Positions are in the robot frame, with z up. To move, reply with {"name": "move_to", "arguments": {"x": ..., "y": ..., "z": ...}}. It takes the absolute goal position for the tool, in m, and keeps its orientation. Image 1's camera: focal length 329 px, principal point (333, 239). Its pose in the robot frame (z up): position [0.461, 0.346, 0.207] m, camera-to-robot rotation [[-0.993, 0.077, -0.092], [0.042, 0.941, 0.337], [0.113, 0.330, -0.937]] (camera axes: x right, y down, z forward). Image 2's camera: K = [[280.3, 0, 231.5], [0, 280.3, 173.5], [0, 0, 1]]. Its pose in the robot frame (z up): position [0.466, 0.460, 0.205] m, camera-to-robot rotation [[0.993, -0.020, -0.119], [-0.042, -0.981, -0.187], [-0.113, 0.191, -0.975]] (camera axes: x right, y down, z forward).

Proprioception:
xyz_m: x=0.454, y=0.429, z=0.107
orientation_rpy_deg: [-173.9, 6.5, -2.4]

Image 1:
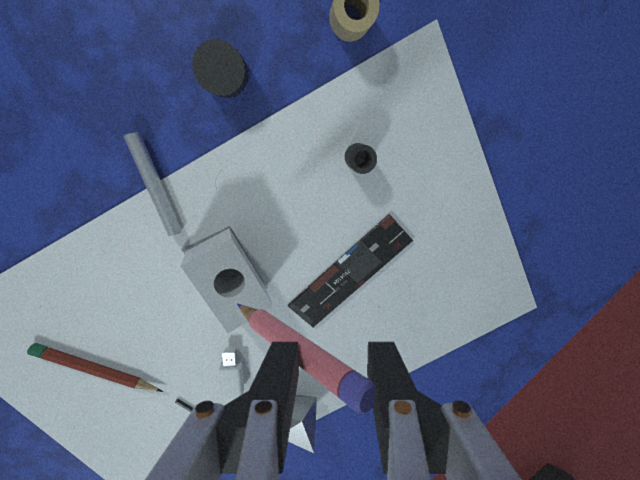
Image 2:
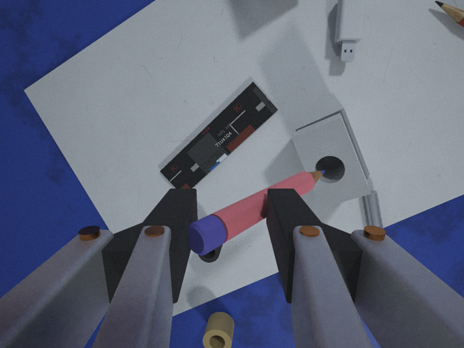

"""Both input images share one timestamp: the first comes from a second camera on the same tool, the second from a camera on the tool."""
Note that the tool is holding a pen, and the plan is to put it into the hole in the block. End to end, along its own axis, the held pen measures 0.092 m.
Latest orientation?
[-173.9, 6.5, -2.4]

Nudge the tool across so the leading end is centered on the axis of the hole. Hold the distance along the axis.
{"name": "move_to", "arguments": {"x": 0.457, "y": 0.424, "z": 0.107}}
